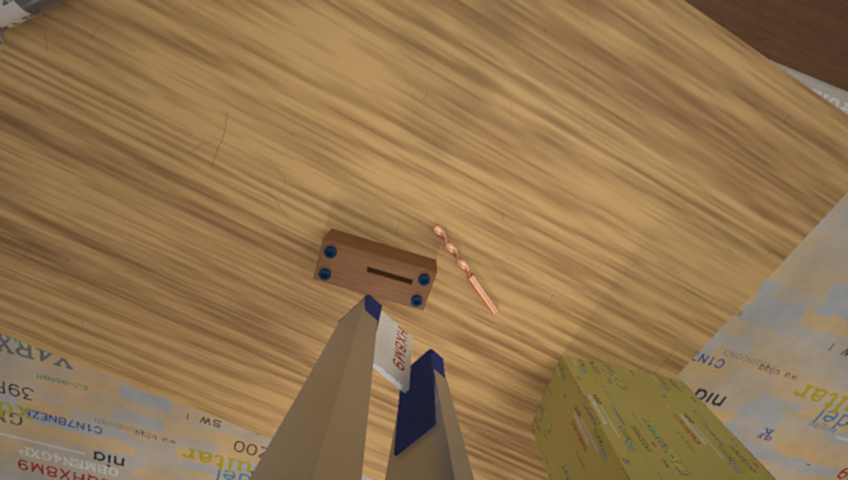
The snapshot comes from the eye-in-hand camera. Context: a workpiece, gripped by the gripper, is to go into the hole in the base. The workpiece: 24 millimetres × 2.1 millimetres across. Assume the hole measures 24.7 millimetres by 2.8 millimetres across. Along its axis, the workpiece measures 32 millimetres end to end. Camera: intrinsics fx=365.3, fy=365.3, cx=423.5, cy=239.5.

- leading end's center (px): (390, 320)
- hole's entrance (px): (389, 275)
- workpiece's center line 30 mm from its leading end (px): (382, 367)
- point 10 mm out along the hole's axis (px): (387, 284)
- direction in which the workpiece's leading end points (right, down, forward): [0.01, -0.33, 0.95]
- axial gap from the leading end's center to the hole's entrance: 41.3 mm
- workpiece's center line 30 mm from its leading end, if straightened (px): (382, 367)
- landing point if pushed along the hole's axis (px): (398, 278)
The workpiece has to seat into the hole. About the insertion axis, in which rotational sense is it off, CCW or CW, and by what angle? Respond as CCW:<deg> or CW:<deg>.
CW:27
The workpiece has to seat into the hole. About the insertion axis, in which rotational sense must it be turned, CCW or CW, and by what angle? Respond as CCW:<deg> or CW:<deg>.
CCW:27
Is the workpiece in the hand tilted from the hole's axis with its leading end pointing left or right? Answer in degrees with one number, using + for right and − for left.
0
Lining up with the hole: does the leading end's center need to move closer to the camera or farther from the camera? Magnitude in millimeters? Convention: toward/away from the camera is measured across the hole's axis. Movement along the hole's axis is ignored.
closer, 0.8 mm
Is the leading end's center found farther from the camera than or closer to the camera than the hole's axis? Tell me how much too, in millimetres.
farther, 0.8 mm
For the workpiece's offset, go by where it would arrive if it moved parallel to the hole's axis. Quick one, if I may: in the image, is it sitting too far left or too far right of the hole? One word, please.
right
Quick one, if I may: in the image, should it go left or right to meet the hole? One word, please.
left
